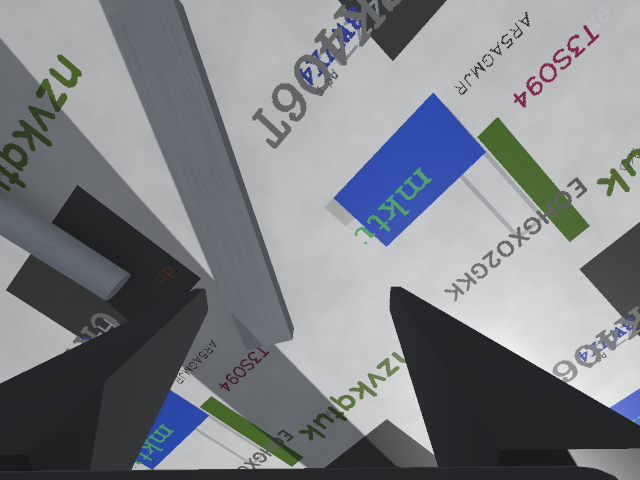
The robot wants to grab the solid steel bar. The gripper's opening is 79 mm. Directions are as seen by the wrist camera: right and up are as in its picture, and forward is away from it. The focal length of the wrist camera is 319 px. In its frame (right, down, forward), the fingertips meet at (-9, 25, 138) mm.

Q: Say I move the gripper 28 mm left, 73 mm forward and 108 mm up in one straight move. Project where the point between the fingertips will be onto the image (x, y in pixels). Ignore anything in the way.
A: (263, 115)

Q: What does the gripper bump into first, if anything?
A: Nothing

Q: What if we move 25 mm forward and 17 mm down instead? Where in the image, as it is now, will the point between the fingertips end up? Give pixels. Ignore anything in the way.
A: (301, 323)

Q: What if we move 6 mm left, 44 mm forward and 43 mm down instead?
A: (292, 359)

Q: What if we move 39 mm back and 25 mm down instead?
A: (289, 401)

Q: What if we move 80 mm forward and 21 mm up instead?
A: (306, 245)
